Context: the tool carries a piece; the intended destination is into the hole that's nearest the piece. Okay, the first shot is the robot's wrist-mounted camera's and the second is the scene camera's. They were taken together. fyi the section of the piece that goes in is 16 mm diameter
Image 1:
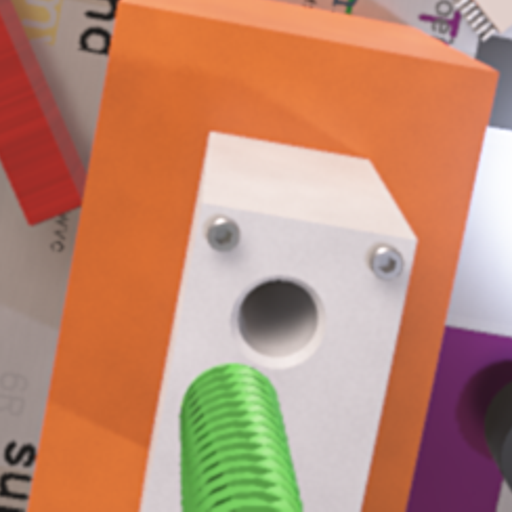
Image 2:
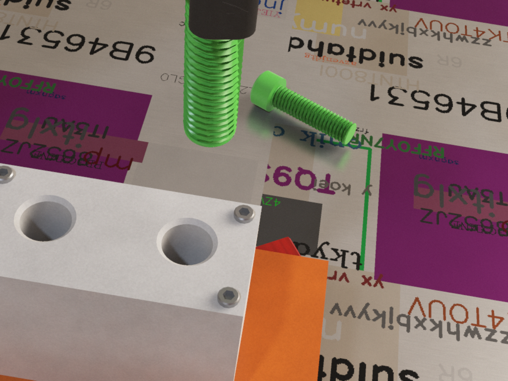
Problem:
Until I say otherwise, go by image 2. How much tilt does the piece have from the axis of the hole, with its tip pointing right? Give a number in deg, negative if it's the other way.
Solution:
+1

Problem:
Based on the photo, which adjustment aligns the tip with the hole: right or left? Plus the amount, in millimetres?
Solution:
5 mm left

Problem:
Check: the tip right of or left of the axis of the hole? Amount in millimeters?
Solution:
5 mm right

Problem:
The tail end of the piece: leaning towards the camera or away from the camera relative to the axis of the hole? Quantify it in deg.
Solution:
4 degrees towards

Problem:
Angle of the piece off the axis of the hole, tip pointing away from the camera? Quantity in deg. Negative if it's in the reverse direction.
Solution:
+4

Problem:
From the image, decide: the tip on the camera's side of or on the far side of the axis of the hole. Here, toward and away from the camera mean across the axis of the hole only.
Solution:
far side

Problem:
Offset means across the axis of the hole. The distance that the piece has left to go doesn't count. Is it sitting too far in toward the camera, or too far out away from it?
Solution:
Too far out away from it
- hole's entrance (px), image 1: [278, 321]
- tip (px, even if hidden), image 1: [229, 407]
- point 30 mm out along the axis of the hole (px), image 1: [287, 398]
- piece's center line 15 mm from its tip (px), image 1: [236, 466]
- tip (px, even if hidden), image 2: [209, 128]
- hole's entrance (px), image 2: [187, 241]
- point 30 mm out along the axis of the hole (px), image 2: [190, 180]
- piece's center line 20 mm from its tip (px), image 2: [212, 81]
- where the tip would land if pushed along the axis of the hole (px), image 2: [203, 217]
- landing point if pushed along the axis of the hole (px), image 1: [229, 298]
